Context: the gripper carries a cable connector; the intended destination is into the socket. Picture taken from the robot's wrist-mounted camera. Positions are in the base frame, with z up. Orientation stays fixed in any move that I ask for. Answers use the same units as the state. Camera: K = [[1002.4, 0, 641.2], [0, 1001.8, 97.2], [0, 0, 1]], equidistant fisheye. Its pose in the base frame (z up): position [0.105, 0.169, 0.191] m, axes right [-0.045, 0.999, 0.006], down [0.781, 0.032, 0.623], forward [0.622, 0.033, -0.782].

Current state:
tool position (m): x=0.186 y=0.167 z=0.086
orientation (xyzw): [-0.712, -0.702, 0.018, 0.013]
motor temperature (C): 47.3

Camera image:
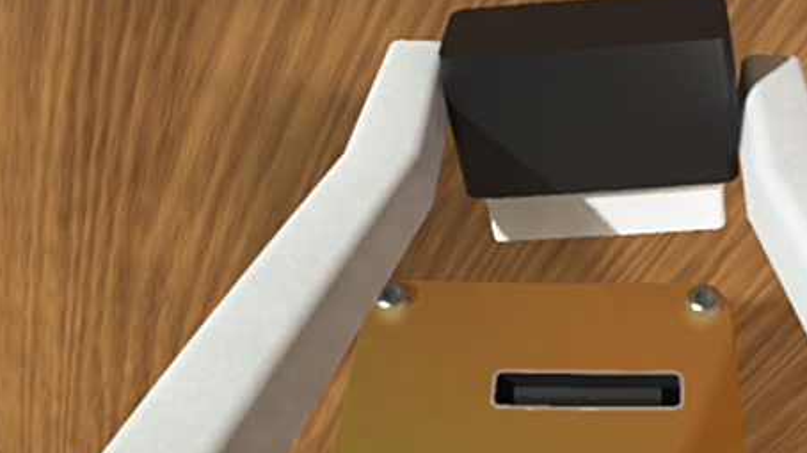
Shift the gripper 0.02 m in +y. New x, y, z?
x=0.186 y=0.187 z=0.086
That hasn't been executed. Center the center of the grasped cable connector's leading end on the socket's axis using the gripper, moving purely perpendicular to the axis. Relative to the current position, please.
x=0.000 y=-0.005 z=-0.002
